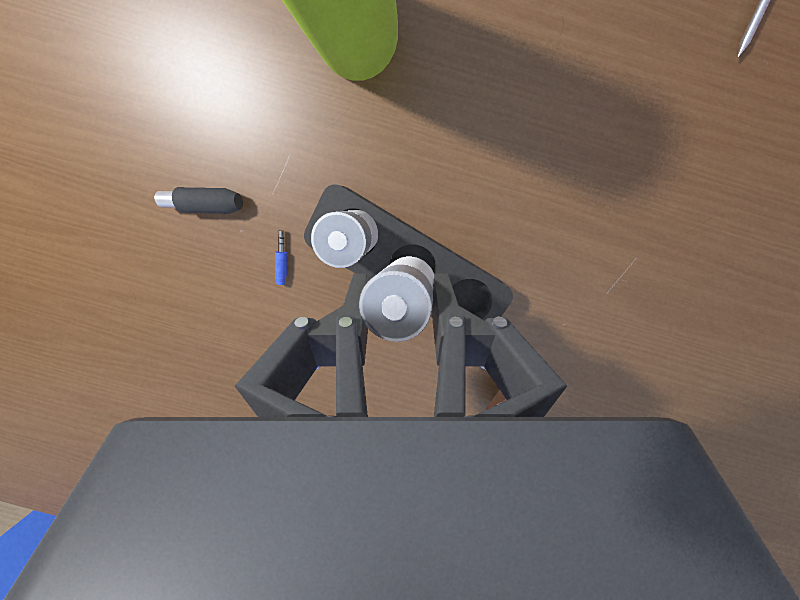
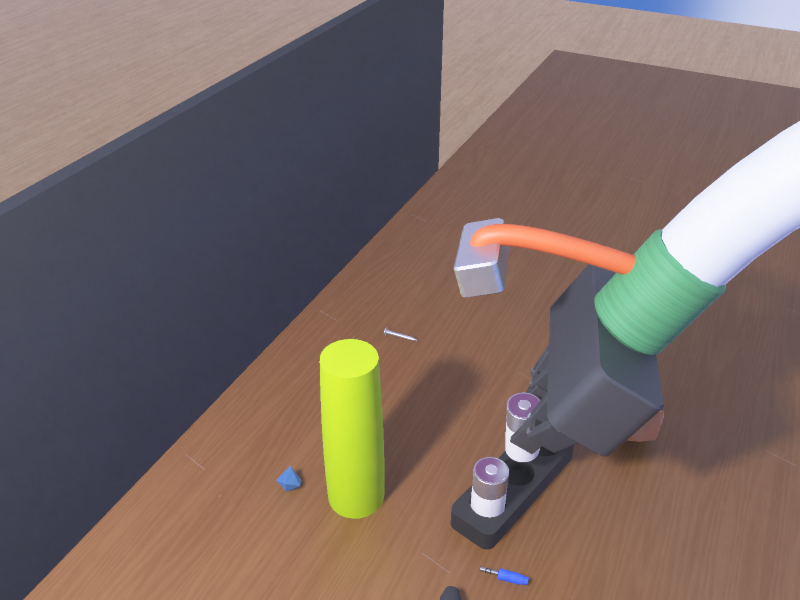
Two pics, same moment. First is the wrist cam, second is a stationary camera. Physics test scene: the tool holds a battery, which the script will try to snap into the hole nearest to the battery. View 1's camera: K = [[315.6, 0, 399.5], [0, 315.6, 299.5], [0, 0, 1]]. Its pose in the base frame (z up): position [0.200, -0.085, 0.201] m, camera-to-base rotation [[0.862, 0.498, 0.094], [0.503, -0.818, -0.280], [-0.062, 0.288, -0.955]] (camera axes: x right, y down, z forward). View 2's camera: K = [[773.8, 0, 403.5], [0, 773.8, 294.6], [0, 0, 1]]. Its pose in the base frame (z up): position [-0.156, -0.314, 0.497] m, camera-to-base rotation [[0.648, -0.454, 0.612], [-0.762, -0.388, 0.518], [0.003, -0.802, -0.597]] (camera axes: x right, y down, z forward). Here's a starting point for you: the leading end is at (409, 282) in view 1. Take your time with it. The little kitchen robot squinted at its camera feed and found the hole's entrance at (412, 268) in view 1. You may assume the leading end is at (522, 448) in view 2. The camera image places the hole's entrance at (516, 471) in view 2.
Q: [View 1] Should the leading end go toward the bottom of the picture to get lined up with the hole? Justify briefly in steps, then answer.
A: Leading end at (409, 282), hole at (412, 268)
Gap along the axis ≈ 27.5 mm
Pushed straight in, it lands at (411, 271)
Its miss has a component of 2.9 px toward the bottom of the picture
Scale that way ≈ 1.67 px/mm
Offset = 2.9 / 1.67 = 1.7 mm
So: no
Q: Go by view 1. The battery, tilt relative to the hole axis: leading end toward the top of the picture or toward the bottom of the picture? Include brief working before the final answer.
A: Leading end at (409, 282)
50 mm back along its center line: (394, 307)
If it were straight, that would be at (404, 315)
The difference has a component of 7.5 px toward the top of the picture
At about 2.68 px/mm, that's 7.5 / 2.68 = 2.8 mm
Its rear end leans asin(2.8 / 50) = 3° that way, so its leading end points toward the bottom of the picture
So: down
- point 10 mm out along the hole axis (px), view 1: (412, 271)
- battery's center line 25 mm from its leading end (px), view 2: (523, 427)
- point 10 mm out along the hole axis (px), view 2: (517, 463)
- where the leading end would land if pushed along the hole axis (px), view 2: (518, 472)
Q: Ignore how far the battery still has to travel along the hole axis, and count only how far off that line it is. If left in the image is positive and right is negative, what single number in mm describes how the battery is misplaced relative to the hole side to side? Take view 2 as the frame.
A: -1.8 mm
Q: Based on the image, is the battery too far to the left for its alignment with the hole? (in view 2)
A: No
